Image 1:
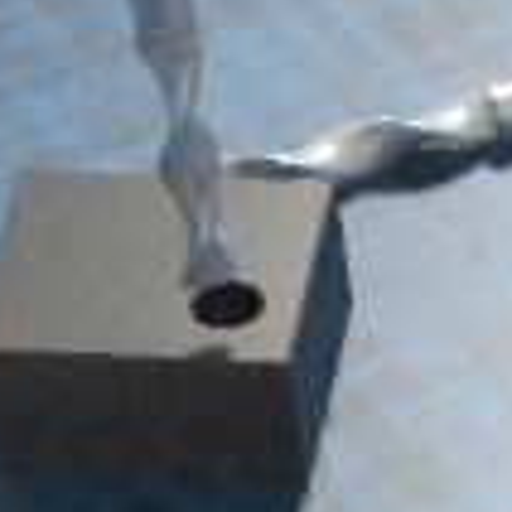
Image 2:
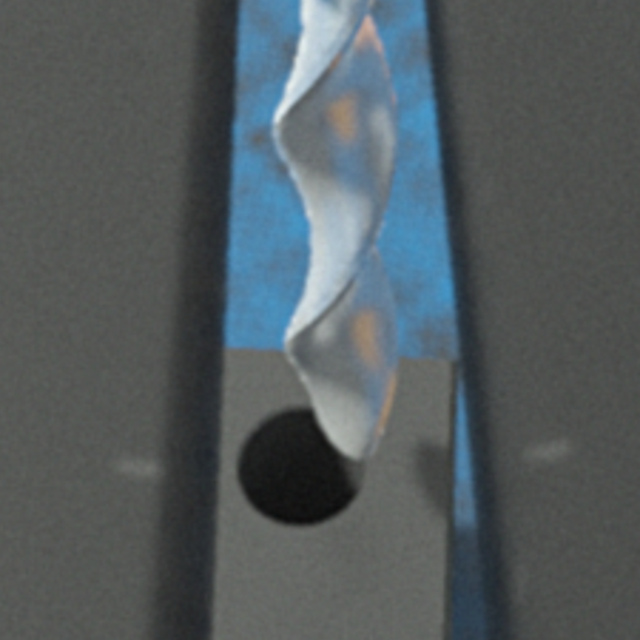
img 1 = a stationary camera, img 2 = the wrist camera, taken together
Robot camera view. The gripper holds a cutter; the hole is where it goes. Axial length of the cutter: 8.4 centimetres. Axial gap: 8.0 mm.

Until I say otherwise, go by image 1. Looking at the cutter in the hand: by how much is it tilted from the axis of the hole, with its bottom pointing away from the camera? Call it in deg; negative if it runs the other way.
0
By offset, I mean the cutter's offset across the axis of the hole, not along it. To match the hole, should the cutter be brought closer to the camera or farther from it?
Farther
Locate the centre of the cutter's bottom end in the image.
(208, 278)
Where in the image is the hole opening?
(227, 304)
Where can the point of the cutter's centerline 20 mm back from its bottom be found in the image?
(189, 168)
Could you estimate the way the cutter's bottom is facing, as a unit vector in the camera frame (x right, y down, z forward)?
[-0.05, 0.69, 0.72]
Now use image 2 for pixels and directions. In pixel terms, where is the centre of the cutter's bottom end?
(343, 412)
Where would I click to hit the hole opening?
(303, 463)
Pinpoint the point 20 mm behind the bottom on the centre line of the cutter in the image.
(338, 233)
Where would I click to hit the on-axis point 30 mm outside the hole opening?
(290, 200)
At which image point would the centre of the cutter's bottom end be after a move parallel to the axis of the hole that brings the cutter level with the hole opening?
(345, 477)
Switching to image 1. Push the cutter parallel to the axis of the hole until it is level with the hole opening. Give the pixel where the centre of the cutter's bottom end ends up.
(216, 320)
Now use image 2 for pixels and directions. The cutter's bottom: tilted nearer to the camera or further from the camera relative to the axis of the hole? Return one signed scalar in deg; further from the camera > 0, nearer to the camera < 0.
0
